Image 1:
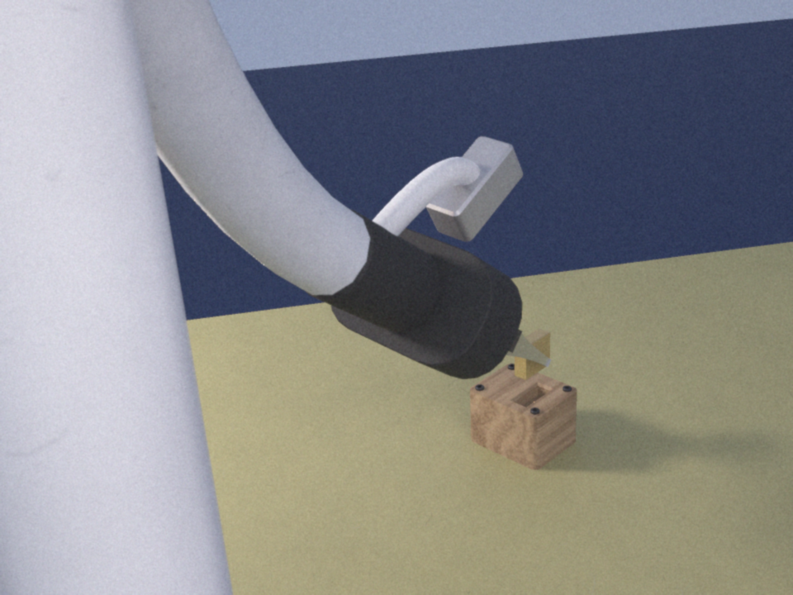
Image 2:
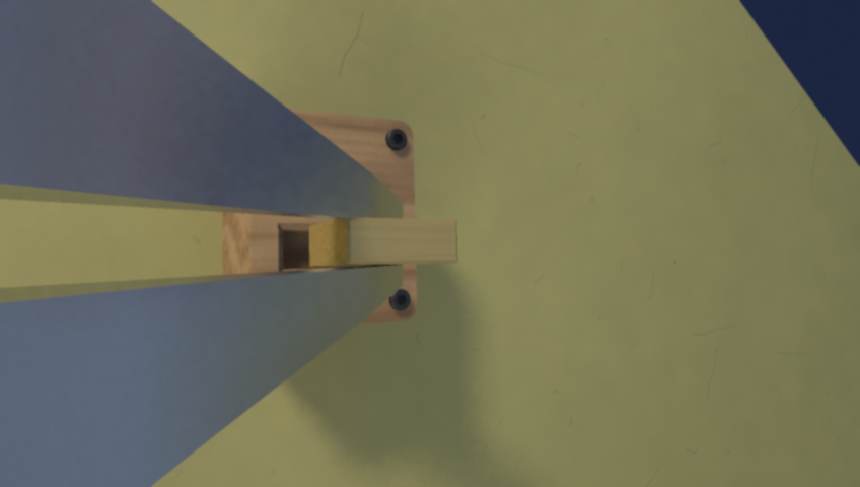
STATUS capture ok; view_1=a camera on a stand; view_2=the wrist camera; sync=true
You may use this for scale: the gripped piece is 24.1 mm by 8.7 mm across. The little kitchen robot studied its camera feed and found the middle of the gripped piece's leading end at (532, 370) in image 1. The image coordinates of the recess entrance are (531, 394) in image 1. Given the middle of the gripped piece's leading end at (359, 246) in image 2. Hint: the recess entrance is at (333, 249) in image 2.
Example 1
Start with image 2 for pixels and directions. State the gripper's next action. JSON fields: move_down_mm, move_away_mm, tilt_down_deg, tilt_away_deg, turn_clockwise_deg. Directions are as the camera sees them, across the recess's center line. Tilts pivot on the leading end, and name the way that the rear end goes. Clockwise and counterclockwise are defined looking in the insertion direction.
{"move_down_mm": 0.0, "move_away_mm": -0.2, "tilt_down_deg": 0, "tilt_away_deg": 0, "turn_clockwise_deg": 0}

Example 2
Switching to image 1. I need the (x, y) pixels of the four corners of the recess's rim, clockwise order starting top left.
(513, 400), (537, 383), (550, 388), (525, 405)

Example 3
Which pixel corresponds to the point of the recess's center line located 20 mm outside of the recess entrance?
(532, 366)

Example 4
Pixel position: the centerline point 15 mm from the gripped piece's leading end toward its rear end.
(532, 349)

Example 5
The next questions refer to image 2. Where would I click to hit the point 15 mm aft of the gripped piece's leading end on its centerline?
(387, 242)

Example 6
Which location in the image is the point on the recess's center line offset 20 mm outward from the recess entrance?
(364, 245)

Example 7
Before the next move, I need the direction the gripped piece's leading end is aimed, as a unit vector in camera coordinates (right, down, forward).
[-0.49, 0.05, 0.87]

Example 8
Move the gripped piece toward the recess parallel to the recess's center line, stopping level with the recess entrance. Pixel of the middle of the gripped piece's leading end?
(334, 248)

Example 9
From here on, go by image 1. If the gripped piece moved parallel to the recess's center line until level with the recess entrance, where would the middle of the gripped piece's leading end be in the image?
(532, 394)

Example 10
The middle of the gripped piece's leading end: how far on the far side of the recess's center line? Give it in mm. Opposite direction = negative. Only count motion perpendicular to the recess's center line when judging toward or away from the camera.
0.2
